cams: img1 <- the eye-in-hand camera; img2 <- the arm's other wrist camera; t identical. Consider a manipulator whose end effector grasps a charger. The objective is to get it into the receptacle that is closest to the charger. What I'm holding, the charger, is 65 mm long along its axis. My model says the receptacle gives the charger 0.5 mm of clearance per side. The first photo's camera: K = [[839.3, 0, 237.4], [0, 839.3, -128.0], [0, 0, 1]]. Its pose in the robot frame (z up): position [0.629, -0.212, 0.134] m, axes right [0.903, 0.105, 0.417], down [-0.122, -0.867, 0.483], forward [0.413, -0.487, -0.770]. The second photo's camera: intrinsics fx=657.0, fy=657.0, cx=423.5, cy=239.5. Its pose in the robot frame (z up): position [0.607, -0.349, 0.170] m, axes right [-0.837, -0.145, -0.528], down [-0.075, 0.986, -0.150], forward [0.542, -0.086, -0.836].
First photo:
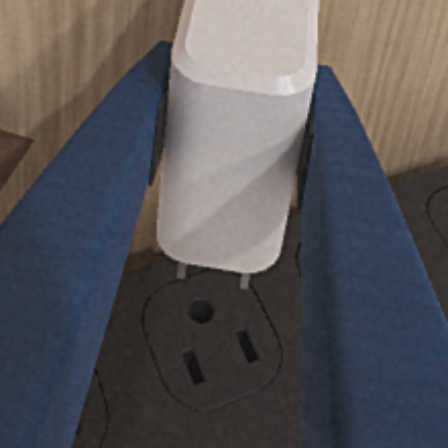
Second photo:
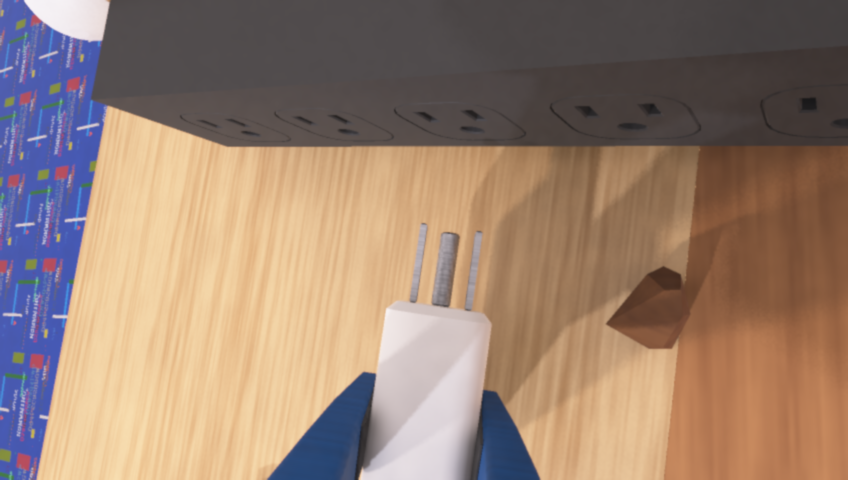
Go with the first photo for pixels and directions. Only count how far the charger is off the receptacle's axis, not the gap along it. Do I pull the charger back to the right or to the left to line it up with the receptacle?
right

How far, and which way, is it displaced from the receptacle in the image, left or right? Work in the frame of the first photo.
1 mm left

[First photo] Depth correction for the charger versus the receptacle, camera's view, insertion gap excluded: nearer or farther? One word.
nearer

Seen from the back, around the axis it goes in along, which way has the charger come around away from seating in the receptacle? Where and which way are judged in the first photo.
Clockwise

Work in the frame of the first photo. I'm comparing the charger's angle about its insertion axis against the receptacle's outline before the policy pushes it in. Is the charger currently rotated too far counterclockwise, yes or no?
No.

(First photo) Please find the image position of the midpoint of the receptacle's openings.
(211, 333)

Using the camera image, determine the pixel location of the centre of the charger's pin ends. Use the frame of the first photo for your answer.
(217, 249)

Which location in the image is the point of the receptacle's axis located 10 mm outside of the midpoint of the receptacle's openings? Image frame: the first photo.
(215, 305)

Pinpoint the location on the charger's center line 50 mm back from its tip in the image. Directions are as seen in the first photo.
(242, 68)

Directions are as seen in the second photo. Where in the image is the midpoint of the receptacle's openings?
(460, 123)

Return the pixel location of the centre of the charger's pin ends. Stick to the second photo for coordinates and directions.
(451, 230)

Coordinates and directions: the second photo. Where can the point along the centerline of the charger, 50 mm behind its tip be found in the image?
(421, 441)

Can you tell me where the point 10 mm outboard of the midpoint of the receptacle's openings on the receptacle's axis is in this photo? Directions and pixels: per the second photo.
(454, 163)

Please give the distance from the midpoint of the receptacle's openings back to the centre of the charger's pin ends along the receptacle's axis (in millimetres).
26 mm

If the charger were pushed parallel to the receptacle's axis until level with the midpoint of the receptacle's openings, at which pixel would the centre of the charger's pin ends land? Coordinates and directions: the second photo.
(466, 126)

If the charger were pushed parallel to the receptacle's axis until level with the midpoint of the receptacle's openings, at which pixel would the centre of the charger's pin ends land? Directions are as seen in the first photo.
(206, 324)
